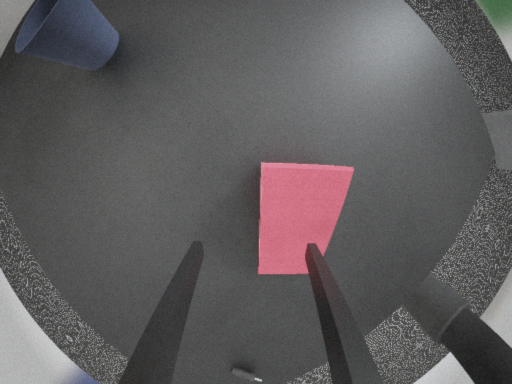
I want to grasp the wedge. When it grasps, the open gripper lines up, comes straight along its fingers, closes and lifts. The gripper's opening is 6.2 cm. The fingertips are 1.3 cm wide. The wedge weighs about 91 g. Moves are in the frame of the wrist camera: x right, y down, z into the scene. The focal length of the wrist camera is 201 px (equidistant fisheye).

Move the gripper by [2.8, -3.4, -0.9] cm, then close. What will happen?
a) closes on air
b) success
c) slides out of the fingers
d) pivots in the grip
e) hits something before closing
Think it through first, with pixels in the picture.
Open fingertips: [249, 191] and [357, 193]
Their height above the table: 3.7 cm
Way in: clear.
The fingers overlap it by 0.3 cm from their tips.
Width at the pads: 4.6 cm
Once gripped, the pads press on it head-on.
Weight: about 91 g
Center of mass: [296, 210]
The pads can hold that.
Answer: b

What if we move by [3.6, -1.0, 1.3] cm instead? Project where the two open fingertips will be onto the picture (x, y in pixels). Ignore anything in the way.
[261, 228] and [350, 226]

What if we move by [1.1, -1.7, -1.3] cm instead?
[216, 223] and [332, 224]
